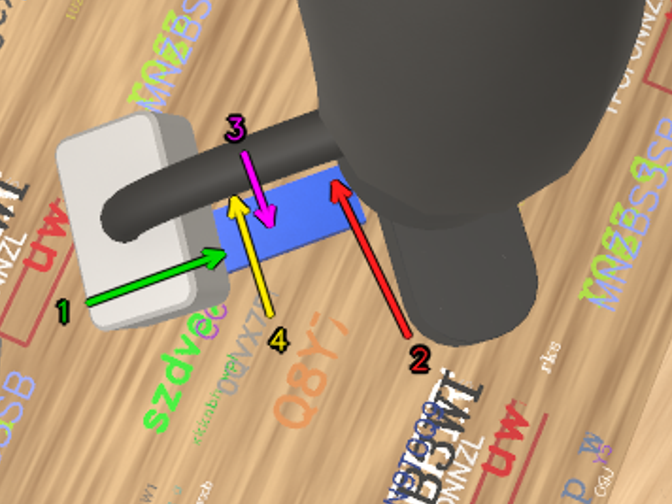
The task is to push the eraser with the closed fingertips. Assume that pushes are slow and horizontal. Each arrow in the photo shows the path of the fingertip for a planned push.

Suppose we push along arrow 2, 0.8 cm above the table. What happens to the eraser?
It slides, and turns counterclockwise by about 40° (seen from above).
